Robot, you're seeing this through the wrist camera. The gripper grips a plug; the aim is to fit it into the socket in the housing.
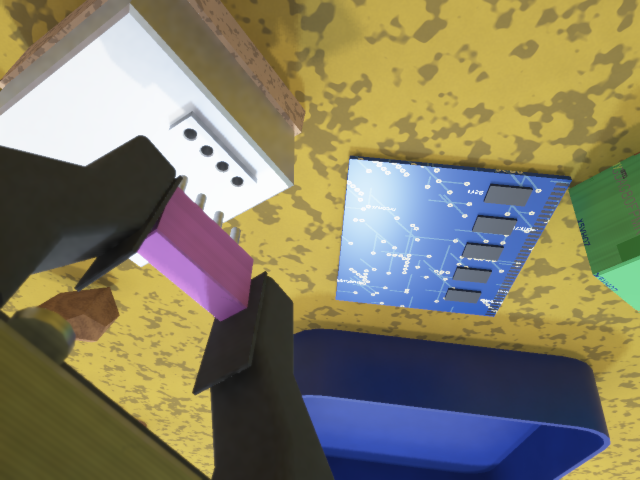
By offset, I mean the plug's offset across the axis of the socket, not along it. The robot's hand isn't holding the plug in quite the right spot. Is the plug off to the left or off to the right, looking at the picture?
It's off to the right.
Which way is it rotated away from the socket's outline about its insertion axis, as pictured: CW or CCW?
CCW
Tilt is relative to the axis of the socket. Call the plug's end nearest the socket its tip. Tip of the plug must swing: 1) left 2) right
1
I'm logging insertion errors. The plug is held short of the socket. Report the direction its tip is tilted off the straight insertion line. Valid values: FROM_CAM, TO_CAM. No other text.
FROM_CAM
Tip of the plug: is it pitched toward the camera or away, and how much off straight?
Away, 6°
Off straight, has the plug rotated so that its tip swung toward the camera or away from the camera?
Away from the camera
